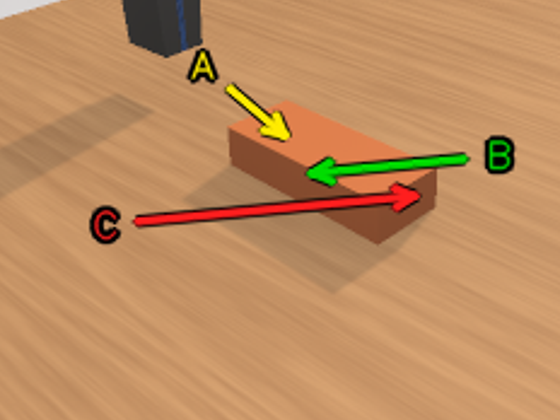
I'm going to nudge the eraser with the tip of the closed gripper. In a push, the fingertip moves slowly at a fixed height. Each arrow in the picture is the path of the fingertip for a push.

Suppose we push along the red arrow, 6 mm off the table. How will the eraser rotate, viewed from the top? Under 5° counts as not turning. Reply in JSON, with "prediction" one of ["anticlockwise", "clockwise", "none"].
{"prediction": "anticlockwise"}
